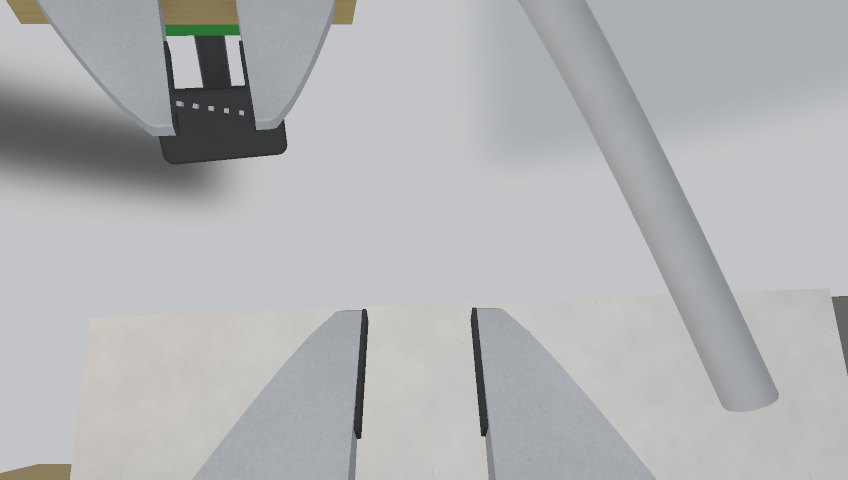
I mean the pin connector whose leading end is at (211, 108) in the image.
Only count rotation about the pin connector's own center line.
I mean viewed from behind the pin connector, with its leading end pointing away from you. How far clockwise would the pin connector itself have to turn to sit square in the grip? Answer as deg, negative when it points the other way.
11.7
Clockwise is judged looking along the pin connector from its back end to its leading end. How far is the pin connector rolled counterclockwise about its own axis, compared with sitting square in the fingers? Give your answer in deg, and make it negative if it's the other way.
11.7
